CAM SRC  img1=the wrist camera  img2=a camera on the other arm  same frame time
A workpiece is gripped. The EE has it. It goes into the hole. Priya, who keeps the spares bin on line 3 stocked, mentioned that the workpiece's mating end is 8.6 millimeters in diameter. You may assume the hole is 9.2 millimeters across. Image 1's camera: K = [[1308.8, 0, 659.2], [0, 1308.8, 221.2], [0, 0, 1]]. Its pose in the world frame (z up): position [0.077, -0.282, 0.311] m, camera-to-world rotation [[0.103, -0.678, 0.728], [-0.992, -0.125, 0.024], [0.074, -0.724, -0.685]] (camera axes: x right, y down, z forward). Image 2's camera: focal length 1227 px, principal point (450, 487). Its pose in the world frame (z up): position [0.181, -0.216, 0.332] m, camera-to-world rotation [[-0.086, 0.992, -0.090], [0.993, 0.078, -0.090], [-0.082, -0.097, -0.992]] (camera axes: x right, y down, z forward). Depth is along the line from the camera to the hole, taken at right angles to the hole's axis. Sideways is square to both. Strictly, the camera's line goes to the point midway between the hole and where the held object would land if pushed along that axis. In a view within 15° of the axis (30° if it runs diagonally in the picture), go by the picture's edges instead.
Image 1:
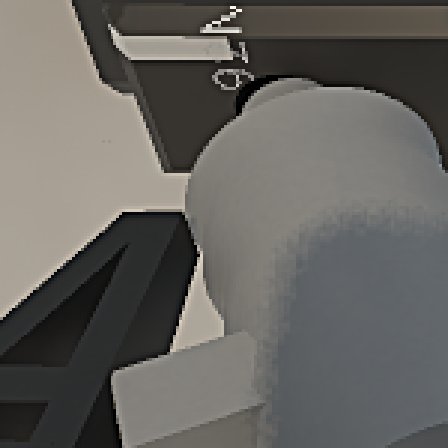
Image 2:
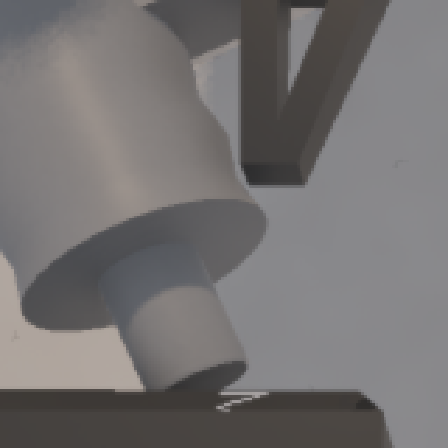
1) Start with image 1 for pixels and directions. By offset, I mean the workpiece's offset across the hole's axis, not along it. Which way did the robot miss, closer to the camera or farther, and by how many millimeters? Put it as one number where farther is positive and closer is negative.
-1.7 mm
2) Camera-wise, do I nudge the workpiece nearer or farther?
farther
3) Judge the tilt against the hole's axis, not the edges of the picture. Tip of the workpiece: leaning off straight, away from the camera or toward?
Away
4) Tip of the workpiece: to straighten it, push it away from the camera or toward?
Toward
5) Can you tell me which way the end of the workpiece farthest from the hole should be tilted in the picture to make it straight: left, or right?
Left
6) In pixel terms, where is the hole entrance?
(286, 114)
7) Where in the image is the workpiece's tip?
(288, 115)
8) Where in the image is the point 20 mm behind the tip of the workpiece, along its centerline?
(346, 263)
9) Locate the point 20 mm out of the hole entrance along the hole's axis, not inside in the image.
(231, 276)
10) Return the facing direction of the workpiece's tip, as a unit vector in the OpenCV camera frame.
[-0.41, -0.64, 0.65]
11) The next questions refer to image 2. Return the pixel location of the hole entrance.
(215, 412)
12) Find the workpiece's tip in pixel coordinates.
(201, 385)
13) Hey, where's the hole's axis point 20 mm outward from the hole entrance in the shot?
(221, 178)
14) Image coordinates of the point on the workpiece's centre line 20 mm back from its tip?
(103, 171)
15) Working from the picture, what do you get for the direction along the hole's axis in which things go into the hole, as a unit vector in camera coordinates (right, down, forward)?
[0.00, 0.99, -0.13]
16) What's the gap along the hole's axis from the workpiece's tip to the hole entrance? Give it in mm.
1.9 mm
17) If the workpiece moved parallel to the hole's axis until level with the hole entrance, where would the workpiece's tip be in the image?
(201, 408)
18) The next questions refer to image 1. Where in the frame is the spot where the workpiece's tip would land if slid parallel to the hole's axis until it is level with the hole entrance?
(292, 102)
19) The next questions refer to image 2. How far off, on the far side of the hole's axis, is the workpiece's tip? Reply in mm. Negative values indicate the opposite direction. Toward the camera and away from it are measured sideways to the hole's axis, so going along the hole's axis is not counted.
-1.3
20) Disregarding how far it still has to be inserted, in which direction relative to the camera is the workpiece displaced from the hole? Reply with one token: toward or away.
toward
